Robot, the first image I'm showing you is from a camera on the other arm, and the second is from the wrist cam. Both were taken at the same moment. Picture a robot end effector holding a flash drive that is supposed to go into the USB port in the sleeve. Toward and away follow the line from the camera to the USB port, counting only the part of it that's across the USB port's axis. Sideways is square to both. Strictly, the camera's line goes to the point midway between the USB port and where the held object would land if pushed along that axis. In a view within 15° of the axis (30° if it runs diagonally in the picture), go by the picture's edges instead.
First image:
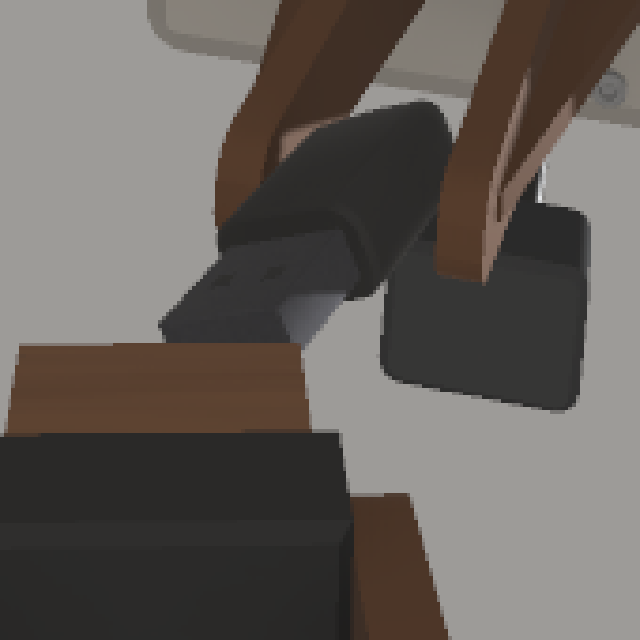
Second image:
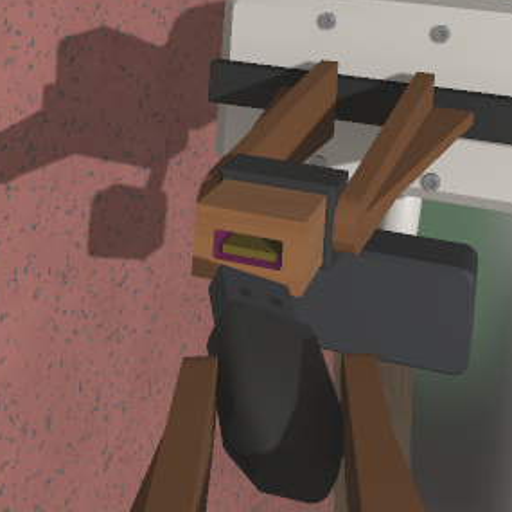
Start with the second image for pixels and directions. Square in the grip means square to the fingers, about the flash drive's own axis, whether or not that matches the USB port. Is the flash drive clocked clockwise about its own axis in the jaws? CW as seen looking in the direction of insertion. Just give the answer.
Yes
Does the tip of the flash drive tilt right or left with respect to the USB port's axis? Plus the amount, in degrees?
Left, 30 degrees
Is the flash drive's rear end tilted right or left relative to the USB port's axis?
Right
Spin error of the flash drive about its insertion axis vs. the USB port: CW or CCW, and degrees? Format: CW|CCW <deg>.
CW 25
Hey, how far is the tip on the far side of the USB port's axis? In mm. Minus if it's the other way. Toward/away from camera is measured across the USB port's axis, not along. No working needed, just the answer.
-3
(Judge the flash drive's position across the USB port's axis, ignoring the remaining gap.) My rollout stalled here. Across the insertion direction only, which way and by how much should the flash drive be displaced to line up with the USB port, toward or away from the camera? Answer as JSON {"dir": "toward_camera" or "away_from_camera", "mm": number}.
{"dir": "away_from_camera", "mm": 3}
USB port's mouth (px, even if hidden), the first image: (158, 428)
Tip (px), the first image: (224, 342)
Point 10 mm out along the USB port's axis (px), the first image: (160, 355)
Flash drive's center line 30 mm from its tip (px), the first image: (381, 158)
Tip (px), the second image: (248, 286)
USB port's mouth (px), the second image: (247, 249)
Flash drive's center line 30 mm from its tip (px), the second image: (288, 440)
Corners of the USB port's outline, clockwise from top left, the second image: (214, 228), (283, 241), (281, 271), (212, 258)
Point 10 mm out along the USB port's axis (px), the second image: (224, 275)
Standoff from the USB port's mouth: 13 mm
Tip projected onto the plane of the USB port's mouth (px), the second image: (275, 252)
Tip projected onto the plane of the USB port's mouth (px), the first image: (229, 434)
